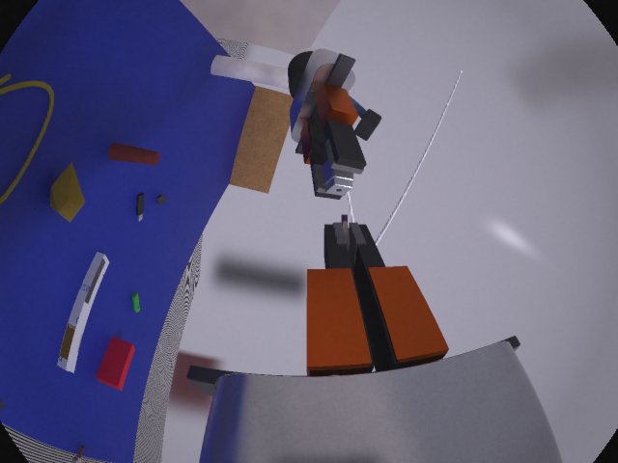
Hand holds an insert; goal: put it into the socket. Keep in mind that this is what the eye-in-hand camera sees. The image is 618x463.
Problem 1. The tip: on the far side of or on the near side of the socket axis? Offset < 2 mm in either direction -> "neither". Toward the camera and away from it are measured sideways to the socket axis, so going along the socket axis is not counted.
near side
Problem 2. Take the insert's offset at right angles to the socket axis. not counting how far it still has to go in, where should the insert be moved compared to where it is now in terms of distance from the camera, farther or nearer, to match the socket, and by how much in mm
farther, 10.5 mm
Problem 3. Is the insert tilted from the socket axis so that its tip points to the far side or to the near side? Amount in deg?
Can't tell exactly from this view: somewhere between 42° to the near side and 5° to the near side. A closer look or another angle would help.
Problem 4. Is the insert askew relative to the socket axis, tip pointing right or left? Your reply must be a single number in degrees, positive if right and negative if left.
2
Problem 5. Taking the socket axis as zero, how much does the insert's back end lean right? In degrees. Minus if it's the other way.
-2
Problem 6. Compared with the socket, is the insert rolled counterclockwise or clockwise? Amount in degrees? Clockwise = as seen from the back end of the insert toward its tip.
Hard to tell from this view: probably between 6° counterclockwise and 75° counterclockwise. I'd look again from closer, or from another side.
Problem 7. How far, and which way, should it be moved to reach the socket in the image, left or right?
3.1 mm left
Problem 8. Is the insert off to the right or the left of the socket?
It's off to the right.
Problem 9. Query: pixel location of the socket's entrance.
(338, 190)
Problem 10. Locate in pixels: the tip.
(344, 214)
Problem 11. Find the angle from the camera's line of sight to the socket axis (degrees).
67°
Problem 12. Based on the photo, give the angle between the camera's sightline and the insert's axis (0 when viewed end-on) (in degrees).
84°
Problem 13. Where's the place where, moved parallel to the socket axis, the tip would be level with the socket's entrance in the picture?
(342, 184)
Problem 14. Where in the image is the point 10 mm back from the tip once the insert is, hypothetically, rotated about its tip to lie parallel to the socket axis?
(345, 228)
